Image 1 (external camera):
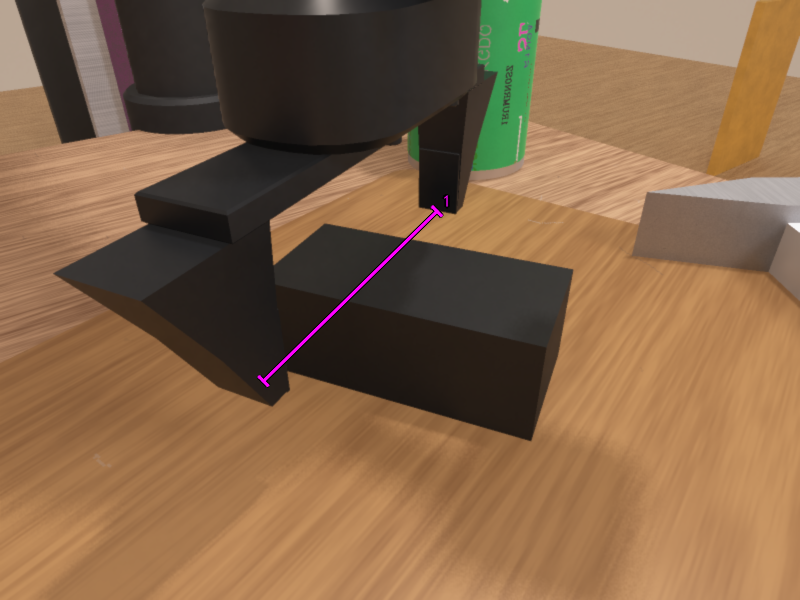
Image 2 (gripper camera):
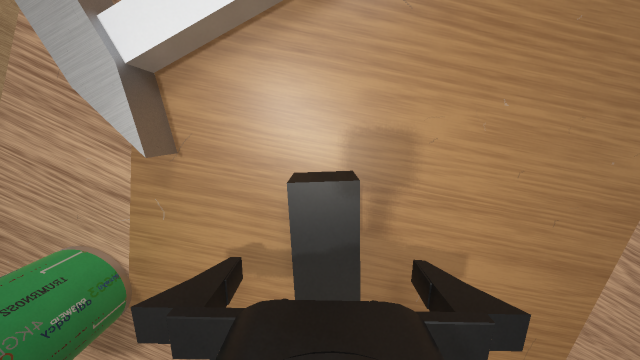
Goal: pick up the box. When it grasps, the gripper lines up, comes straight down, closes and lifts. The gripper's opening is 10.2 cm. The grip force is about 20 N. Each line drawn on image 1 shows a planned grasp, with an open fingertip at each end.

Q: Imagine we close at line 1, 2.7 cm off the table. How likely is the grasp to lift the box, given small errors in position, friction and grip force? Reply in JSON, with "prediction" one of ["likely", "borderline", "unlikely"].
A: {"prediction": "likely"}
